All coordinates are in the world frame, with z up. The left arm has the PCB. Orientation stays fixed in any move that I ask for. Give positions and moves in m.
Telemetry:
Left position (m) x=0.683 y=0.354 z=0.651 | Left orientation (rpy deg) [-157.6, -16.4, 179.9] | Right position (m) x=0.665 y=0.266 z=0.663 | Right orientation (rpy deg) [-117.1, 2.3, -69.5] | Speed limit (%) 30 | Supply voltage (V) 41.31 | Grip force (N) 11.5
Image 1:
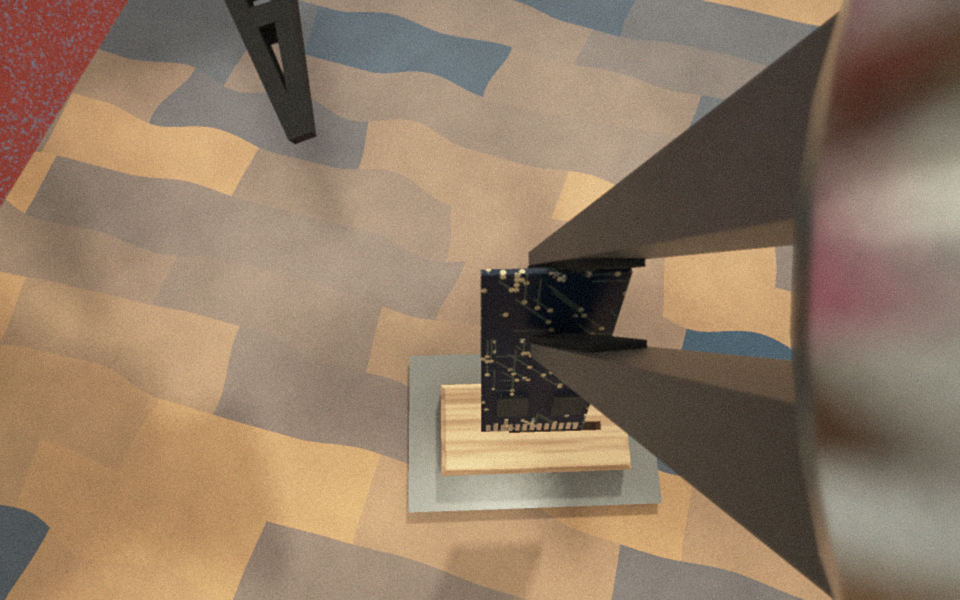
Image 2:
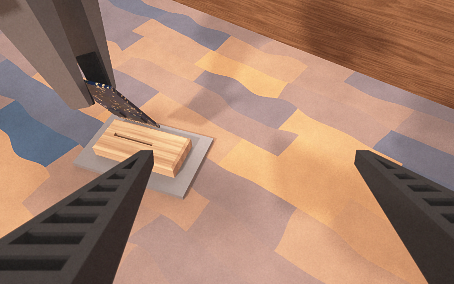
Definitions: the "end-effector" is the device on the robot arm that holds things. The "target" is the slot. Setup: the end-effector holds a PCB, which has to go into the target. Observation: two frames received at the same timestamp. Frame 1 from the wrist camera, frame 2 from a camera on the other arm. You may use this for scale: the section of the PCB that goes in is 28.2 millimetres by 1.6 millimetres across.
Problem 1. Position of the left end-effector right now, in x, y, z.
x=0.683 y=0.354 z=0.651
